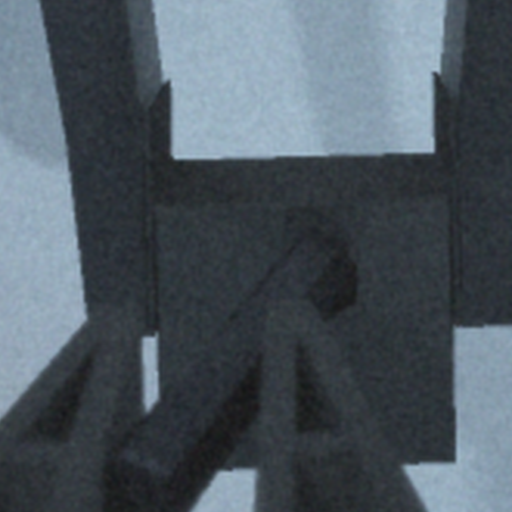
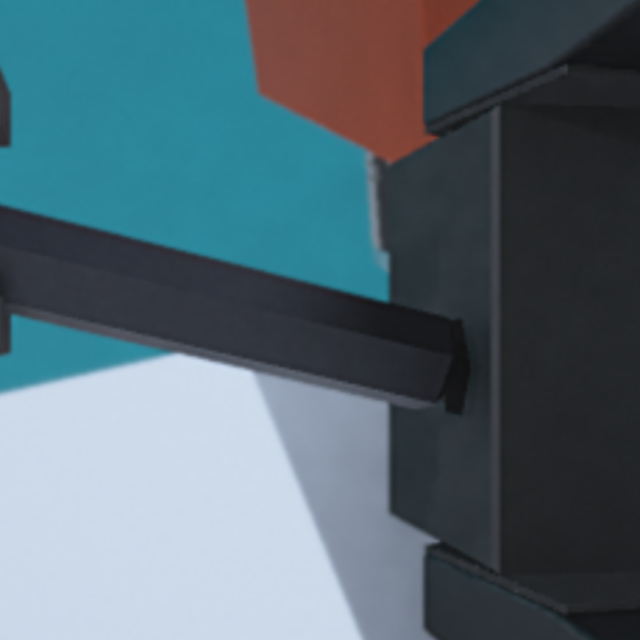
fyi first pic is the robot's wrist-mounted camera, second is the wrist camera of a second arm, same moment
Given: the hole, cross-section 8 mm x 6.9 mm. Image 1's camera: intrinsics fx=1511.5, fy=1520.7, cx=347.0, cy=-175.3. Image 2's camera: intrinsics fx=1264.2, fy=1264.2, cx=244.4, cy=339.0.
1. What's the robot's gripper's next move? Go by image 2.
Swing the grasped workpiece's rear end 13 deg toward the bottom of the picture and 5 deg away from the viewer, pivoting on its leading end. Turn it 10 deg clockwise, as seen from its rear end. Shift the grasped workpiece 0.0034 m away from the viewer. Then slide it straight in.
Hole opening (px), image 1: [323, 284]
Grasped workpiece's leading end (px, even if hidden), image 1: [321, 260]
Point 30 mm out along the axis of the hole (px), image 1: [326, 420]
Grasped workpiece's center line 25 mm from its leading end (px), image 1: [256, 344]
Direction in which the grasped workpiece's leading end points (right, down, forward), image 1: [0.21, -0.01, 0.98]
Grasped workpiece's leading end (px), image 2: [438, 365]
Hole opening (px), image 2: [454, 366]
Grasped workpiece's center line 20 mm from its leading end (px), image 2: [162, 298]
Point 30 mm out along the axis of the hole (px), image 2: [37, 368]
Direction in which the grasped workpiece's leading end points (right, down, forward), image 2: [0.95, 0.23, 0.21]
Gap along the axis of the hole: 0.0022 m
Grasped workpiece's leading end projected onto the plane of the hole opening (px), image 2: [468, 365]
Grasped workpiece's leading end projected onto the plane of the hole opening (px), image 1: [320, 252]
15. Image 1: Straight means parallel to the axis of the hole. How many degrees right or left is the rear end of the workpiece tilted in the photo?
13° left.
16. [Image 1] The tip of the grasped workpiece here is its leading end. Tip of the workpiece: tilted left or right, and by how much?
Right by 13°
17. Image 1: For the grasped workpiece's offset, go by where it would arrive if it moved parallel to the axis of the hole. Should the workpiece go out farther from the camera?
Yes
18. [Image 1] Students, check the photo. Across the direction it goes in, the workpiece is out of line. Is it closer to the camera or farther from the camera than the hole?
Closer
